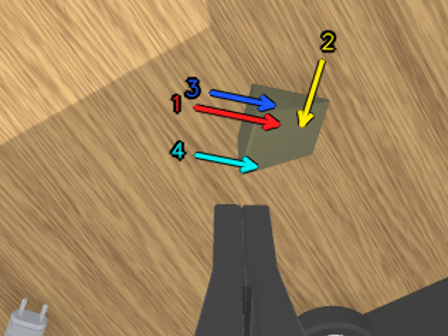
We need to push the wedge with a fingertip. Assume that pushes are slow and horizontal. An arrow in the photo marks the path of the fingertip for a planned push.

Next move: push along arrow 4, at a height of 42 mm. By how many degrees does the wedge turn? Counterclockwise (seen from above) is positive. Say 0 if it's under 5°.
24
